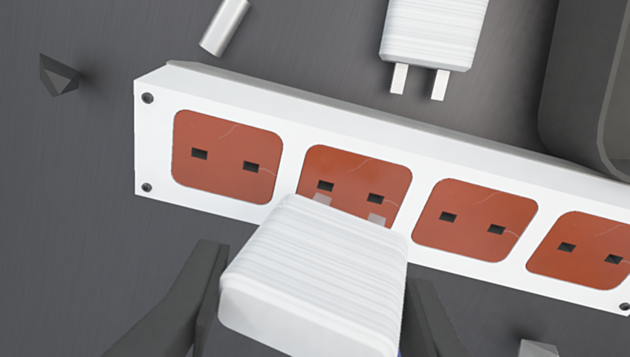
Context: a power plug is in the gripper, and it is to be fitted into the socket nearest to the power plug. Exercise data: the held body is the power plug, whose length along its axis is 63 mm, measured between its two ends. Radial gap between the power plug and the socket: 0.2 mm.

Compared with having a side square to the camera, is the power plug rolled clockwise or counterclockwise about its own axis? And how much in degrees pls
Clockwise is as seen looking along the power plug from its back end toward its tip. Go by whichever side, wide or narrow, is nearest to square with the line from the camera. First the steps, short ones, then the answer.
Across its tip, its midline runs from (315, 195) to (384, 221)
Square to the camera, that would run from (316, 194) to (383, 222)
So it's rolled about 2° counterclockwise
Answer: 2° counterclockwise
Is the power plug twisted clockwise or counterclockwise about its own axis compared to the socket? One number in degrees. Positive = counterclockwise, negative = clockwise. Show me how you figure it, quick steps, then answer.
Across its tip, its midline runs from (315, 195) to (384, 221)
Matched to the socket, that would run from (315, 195) to (384, 221)
So it's rolled about 0°
Answer: 0
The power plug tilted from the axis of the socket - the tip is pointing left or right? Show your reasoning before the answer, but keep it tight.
Tip at (349, 208)
50 mm back along its center line: (312, 299)
If it were straight, that would be at (349, 312)
The difference has a component of 37.1 px left
At about 3.71 px/mm, that's 37.1 / 3.71 = 10.0 mm
Its back end leans asin(10.0 / 50) = 12° that way, so its tip points right
Answer: Right
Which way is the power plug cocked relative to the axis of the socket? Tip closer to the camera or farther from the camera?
Farther
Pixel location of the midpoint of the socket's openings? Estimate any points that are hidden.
(350, 192)
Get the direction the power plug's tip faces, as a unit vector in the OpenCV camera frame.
[0.28, -0.42, 0.86]
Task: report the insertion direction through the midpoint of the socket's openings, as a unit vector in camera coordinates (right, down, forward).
[0.08, -0.48, 0.87]
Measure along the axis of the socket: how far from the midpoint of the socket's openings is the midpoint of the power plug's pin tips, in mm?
13.8 mm
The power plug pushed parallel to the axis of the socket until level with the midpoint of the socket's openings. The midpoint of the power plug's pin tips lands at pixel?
(349, 190)
